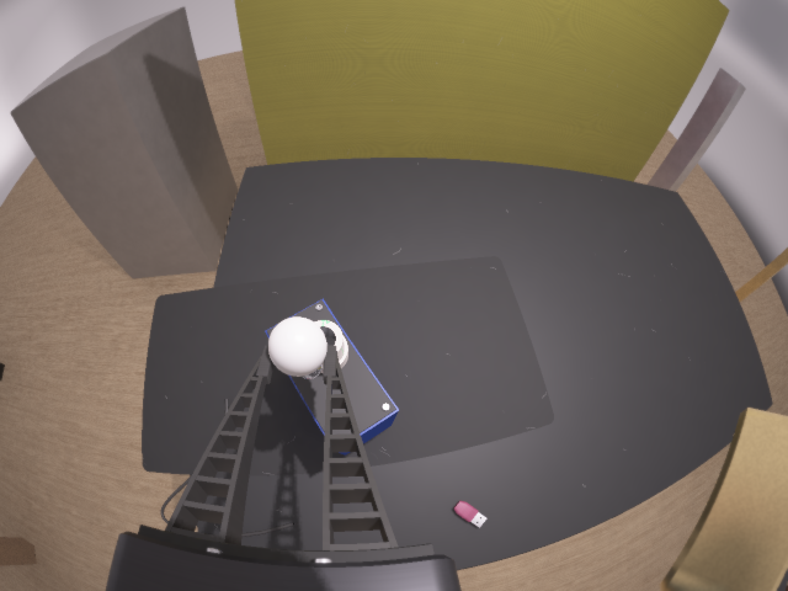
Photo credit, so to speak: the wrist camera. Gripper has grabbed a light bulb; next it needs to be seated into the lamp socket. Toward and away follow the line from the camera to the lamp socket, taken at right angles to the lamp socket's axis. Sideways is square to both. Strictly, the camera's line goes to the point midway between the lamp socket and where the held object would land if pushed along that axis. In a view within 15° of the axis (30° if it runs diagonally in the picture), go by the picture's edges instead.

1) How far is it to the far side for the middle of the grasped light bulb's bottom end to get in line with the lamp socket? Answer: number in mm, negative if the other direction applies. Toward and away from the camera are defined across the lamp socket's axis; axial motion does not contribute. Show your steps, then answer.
Leading end at x=309, y=367, lamp socket at x=322, y=339
Gap along the axis ≈ 1.1 mm
Pushed straight in, it lands at x=309, y=367
Its miss has a component of 20.9 px to the near side
Scale that way ≈ 1.45 px/mm
Offset = 20.9 / 1.45 = 14.4 mm
Answer: +14.4

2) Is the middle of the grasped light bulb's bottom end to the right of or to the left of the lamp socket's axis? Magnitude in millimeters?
15.3 mm left

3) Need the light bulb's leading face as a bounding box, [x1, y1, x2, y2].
[297, 355, 321, 378]

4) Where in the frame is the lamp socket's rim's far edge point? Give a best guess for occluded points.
x=317, y=327

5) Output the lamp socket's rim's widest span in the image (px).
27

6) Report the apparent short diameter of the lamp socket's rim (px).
25

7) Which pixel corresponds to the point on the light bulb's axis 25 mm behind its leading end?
x=301, y=353

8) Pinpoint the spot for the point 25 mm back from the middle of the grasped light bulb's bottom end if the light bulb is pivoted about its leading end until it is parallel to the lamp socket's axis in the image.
x=301, y=353
